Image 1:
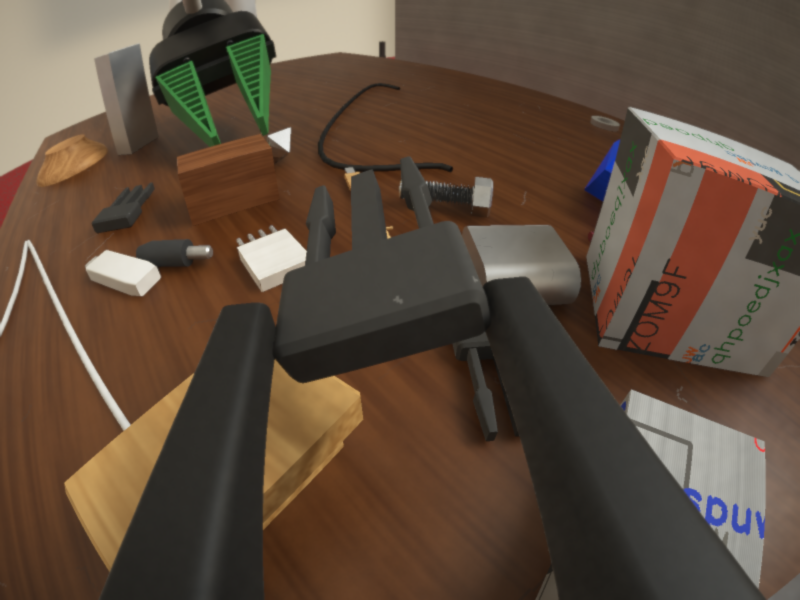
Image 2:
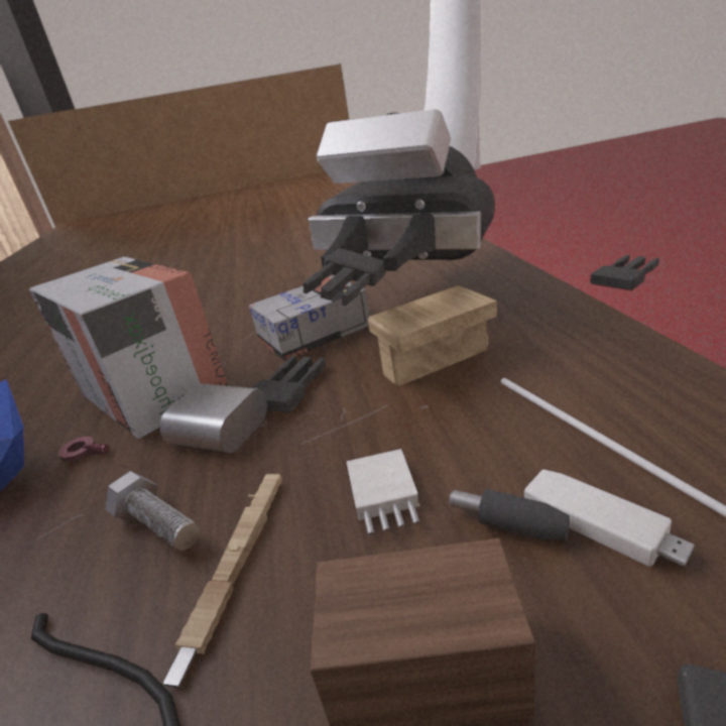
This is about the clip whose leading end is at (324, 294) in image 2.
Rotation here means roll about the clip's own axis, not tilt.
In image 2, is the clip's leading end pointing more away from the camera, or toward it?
Toward
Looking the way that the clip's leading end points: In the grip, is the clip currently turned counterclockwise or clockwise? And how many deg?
Counterclockwise, 15°
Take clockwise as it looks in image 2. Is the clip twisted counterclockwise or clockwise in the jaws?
Clockwise
